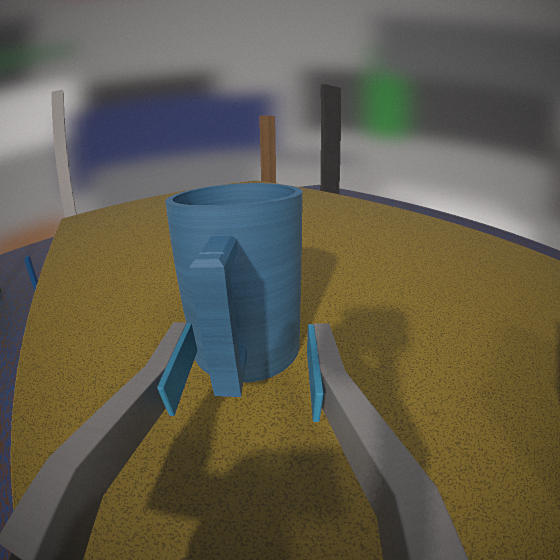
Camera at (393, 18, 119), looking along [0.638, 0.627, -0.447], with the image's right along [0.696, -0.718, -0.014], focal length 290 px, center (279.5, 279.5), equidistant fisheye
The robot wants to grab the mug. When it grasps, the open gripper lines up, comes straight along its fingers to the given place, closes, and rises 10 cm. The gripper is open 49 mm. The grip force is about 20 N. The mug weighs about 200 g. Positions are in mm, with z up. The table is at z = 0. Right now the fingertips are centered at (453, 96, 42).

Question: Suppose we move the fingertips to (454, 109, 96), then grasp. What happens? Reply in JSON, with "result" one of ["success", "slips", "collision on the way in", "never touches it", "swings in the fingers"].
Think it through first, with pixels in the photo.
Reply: Open fingertips: (161, 212) and (285, 207)
Their height above the table: 96 mm
Way in: clear.
Between the pads: nothing. They close 4 mm short of it.
Answer: {"result": "never touches it"}

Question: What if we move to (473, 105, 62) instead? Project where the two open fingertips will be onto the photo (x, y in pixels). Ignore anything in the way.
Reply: (214, 276) and (320, 275)

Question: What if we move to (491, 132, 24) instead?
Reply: (220, 308) and (299, 308)

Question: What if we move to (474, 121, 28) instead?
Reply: (208, 322) and (296, 323)

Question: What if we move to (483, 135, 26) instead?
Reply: (208, 309) and (288, 309)

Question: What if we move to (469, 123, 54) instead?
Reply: (190, 282) and (286, 281)

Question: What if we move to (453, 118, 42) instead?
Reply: (172, 317) and (271, 319)

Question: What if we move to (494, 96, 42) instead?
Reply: (263, 302) and (357, 301)
